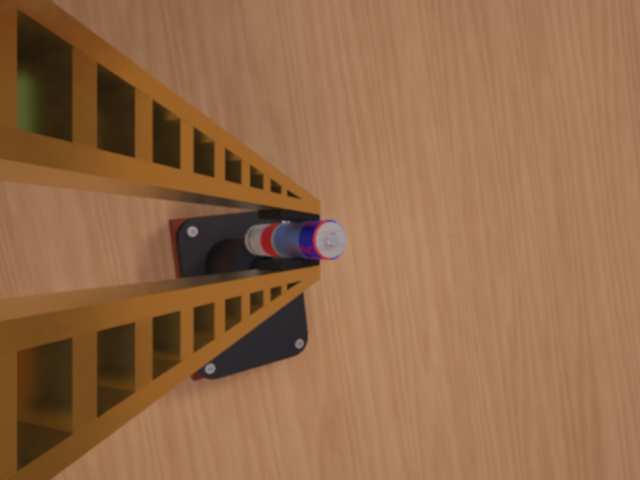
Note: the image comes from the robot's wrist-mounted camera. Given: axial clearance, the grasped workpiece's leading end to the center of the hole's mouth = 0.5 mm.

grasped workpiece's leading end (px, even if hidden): (258, 239)
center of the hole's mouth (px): (263, 271)
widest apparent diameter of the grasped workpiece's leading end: 29 px
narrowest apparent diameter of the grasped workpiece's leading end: 26 px
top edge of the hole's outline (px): (265, 255)
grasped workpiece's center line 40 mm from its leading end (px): (322, 239)
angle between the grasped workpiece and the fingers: 55°
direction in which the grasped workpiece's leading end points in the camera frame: [-0.55, 0.00, 0.84]
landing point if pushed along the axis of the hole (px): (257, 239)

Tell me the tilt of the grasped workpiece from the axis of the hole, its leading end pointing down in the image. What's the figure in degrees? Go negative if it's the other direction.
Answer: 1

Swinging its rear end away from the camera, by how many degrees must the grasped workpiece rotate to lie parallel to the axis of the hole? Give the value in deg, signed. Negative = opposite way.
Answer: -4

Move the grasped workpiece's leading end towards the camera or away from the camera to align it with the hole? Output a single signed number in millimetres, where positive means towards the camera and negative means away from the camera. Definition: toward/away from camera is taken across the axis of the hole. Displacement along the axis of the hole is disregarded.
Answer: -3.4
